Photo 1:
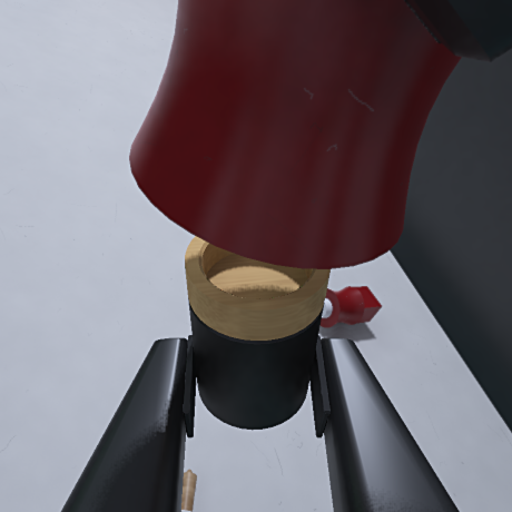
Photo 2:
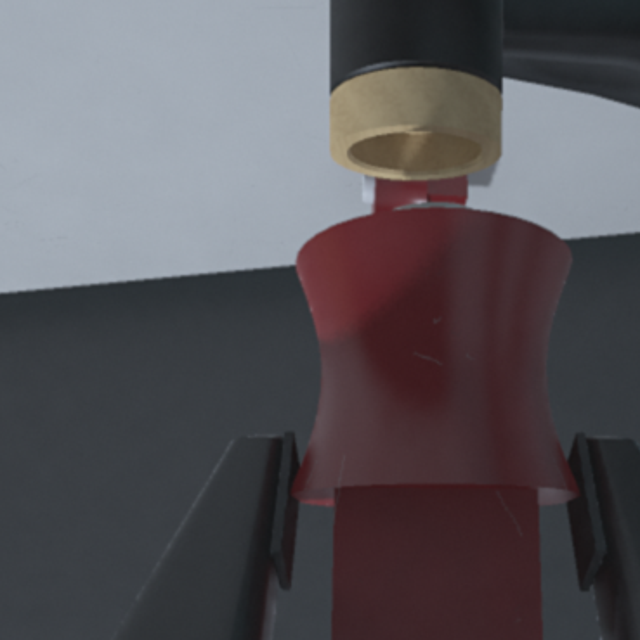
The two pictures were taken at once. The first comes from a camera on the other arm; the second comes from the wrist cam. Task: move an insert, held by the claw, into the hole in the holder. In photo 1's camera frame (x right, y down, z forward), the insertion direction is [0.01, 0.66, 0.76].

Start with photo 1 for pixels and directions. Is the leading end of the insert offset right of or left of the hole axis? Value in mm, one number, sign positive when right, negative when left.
0
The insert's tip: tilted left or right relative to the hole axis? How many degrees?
Left, 13°
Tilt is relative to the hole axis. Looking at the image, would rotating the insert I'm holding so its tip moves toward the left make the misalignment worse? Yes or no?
Yes
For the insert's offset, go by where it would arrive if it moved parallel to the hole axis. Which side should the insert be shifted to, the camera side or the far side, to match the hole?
The far side, 3 mm.
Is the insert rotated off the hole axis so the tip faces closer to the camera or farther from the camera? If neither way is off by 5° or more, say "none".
none
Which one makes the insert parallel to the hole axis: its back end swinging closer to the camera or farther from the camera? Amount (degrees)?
Closer, 2°
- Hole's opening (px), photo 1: [257, 257]
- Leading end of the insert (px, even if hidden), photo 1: [260, 213]
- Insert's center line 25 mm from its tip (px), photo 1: [310, 46]
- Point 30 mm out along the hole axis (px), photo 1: [264, 87]
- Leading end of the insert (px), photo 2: [432, 229]
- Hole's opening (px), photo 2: [415, 155]
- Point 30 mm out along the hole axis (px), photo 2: [415, 347]
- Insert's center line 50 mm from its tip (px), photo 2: [434, 551]
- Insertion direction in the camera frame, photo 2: [0.00, -1.00, -0.04]
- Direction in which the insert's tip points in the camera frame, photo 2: [0.00, -0.98, 0.19]
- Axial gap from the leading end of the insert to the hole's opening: 11 mm
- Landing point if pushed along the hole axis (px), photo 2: [432, 156]
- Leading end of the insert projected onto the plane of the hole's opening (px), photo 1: [257, 267]
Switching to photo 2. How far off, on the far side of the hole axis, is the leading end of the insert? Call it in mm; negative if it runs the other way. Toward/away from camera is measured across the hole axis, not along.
0
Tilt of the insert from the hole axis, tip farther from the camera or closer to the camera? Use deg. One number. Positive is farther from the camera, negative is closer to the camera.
13
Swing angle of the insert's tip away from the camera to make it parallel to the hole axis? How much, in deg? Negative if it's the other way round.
-13
